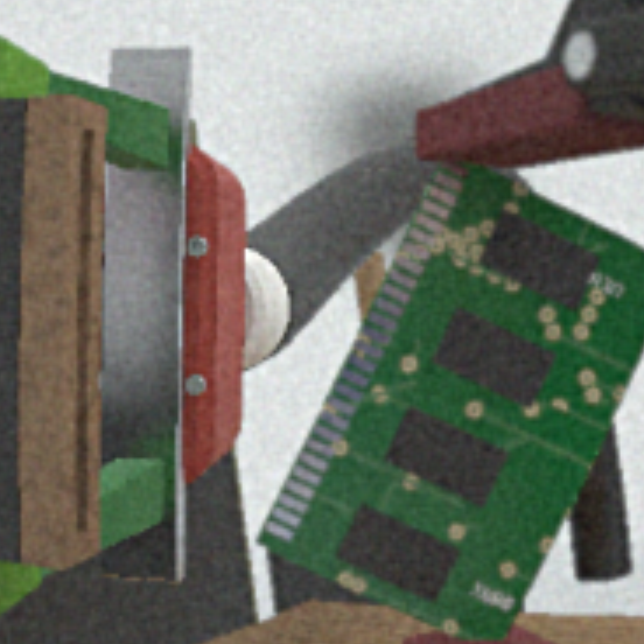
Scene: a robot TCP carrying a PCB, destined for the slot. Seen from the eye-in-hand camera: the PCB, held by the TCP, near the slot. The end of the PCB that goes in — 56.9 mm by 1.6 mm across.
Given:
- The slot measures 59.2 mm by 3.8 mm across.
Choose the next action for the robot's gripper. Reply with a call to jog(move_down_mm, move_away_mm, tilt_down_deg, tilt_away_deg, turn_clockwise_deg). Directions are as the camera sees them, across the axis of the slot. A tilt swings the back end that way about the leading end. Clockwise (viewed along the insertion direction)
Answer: jog(-0.3, 4.6, -24, -13, -6)
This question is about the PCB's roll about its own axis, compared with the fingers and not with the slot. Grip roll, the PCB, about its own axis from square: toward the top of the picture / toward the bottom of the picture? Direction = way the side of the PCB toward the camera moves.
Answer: Up
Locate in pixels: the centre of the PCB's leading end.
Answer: (351, 345)
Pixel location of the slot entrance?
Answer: (82, 333)
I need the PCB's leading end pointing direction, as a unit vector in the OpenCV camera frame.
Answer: [-0.90, -0.44, 0.05]
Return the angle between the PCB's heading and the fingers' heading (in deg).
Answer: 67
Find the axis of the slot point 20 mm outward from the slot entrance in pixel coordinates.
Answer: (213, 338)
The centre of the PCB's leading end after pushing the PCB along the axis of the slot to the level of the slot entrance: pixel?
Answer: (68, 334)
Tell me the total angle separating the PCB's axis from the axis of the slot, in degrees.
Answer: 27
